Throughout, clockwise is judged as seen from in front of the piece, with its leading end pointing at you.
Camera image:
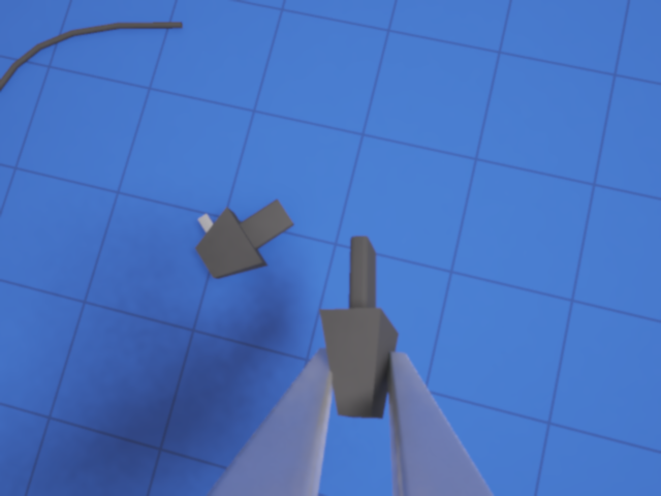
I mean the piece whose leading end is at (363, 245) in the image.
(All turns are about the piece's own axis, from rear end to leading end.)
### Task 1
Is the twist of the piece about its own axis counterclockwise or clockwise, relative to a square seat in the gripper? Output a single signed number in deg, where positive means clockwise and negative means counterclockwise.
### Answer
+11.8

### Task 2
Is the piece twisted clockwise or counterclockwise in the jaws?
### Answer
Clockwise
